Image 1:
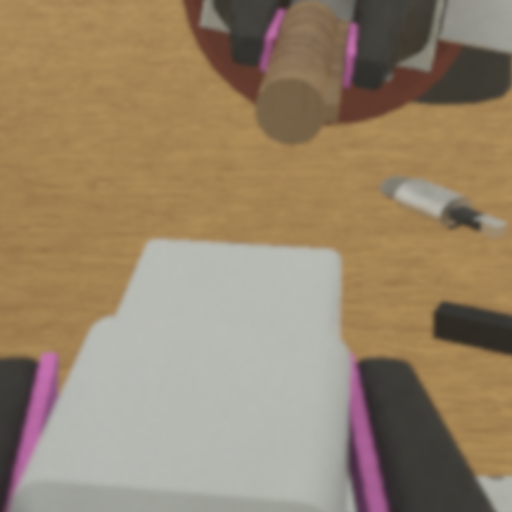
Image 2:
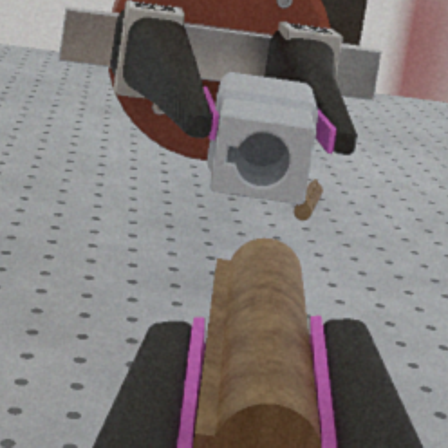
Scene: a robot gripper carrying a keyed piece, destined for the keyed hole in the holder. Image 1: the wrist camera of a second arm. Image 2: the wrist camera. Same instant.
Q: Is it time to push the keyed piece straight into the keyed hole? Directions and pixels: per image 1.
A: Yes. It's lined up and straight, so push it straight in.
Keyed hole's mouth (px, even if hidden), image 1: [242, 318]
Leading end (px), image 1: [290, 111]
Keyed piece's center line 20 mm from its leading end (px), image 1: [300, 71]
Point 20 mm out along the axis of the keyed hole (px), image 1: [262, 234]
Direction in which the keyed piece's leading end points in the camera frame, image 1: [-0.14, 0.20, -0.97]
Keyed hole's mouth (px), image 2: [262, 160]
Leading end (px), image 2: [264, 274]
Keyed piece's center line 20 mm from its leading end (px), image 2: [265, 335]
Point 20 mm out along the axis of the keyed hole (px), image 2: [262, 187]
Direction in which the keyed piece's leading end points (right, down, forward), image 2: [-0.02, -0.09, 1.00]
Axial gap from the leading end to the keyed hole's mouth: 63.5 mm
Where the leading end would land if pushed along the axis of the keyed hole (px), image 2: [263, 160]
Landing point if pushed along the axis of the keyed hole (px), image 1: [241, 318]
